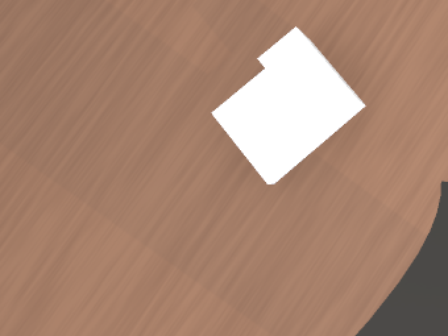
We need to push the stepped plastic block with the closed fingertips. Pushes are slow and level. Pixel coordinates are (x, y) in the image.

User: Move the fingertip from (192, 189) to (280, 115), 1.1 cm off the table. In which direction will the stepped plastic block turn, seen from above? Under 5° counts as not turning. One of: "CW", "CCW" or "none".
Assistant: none
